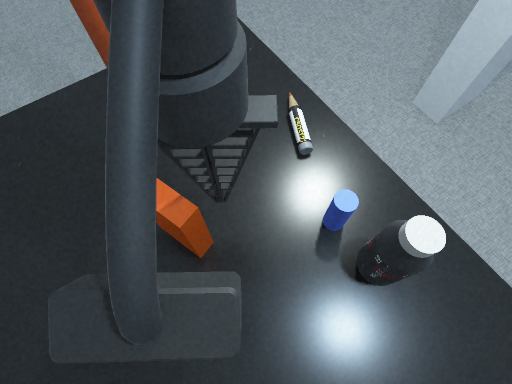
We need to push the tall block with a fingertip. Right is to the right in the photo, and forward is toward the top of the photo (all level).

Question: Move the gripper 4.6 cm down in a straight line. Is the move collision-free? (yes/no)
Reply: yes
